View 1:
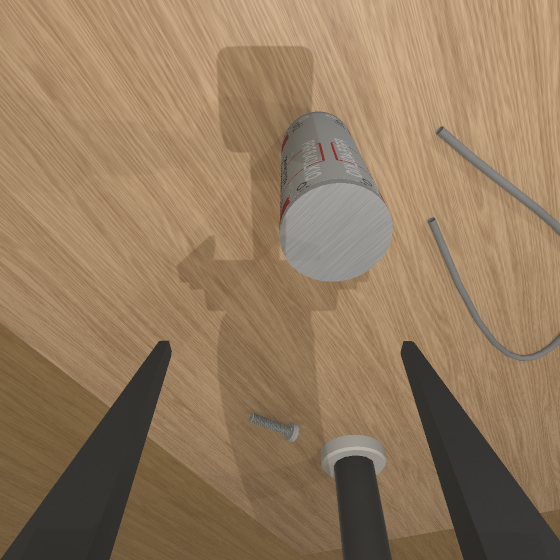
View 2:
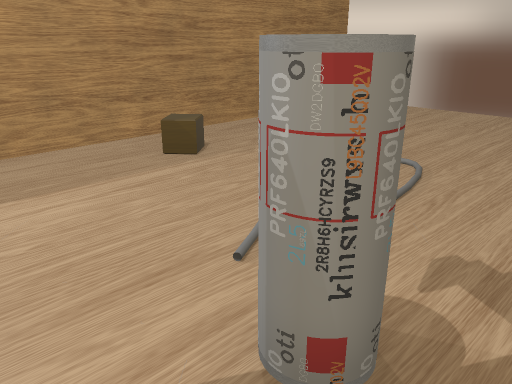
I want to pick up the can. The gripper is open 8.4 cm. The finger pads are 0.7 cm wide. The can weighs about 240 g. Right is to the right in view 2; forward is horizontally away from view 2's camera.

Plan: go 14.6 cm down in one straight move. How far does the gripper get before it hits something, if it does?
About 6.0 cm
